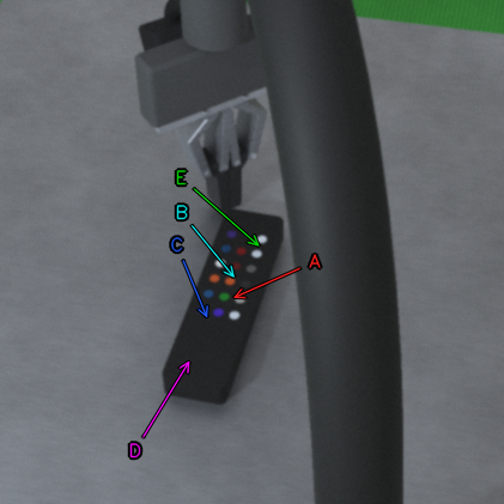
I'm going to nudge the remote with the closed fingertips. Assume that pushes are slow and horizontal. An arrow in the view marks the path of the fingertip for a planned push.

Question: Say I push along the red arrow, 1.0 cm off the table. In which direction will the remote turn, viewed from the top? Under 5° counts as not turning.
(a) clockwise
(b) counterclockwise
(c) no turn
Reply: b
